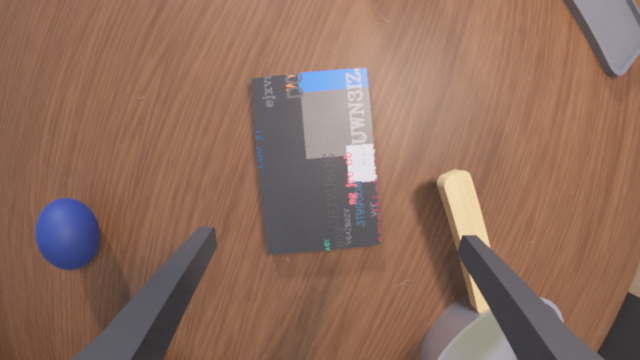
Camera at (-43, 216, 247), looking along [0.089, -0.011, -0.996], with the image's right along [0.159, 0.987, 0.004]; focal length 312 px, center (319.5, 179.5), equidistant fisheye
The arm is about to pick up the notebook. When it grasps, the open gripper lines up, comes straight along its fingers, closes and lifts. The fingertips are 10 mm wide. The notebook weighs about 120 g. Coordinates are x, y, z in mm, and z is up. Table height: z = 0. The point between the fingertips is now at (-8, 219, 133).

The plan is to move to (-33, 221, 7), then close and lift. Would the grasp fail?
Yes
